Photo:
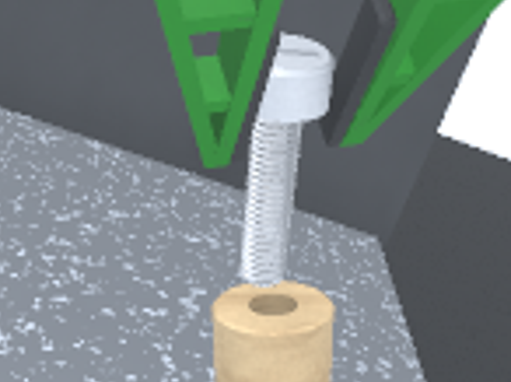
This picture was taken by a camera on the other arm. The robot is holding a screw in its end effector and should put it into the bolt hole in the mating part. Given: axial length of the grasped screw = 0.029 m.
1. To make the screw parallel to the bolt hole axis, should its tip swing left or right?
Right
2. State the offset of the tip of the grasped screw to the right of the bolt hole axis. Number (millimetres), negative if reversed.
-1.5
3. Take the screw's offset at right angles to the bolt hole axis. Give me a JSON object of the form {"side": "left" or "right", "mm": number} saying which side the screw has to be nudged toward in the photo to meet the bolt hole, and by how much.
{"side": "right", "mm": 1.5}
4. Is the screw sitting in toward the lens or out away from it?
out
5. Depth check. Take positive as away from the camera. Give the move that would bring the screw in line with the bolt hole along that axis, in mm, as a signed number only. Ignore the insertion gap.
-3.9
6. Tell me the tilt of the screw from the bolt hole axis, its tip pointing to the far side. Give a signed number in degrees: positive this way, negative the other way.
9.2
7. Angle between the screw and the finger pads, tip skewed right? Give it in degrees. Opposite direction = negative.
-4.8
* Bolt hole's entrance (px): (273, 304)
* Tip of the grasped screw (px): (261, 275)
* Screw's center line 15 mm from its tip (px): (272, 170)
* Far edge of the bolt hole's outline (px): (272, 293)
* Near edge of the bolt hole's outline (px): (273, 315)
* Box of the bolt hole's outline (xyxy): [247, 293, 298, 315]
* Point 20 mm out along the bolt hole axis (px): (273, 150)
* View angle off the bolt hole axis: 64.5°
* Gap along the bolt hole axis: 2.4 mm
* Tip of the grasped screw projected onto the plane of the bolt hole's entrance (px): (262, 292)
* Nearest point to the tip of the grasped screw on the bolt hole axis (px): (273, 287)
